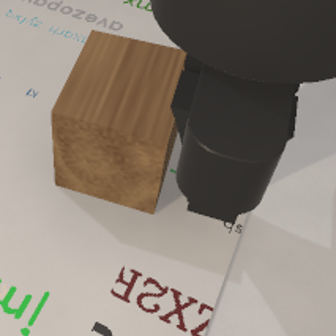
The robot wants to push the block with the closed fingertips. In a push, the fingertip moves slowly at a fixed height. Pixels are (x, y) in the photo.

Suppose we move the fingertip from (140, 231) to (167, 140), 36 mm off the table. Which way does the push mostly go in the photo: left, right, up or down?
up

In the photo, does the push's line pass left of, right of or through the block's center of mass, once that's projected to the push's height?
Right of it

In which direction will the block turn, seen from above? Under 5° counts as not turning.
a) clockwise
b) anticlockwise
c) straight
b
